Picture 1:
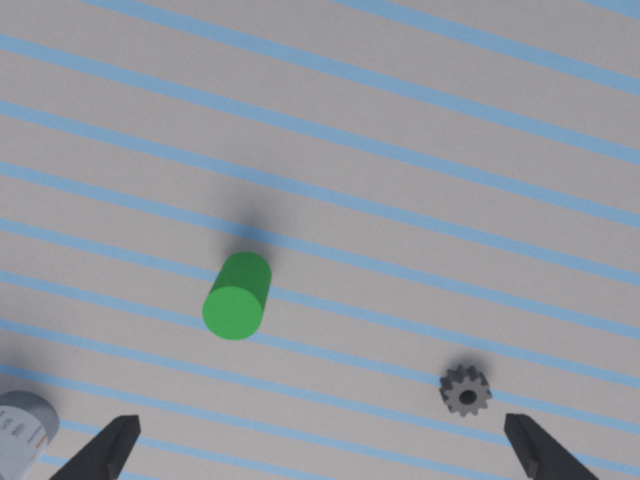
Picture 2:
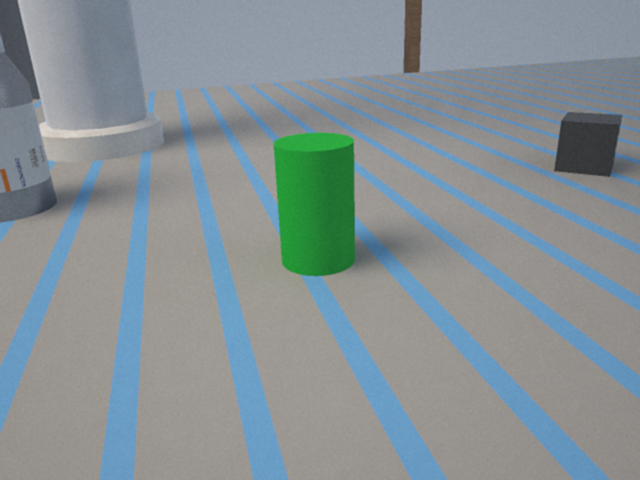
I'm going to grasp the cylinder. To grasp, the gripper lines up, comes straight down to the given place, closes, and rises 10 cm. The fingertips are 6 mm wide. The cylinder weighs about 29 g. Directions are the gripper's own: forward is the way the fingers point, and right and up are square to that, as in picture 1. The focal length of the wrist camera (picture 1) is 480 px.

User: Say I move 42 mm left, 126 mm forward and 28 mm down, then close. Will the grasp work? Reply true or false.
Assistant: true
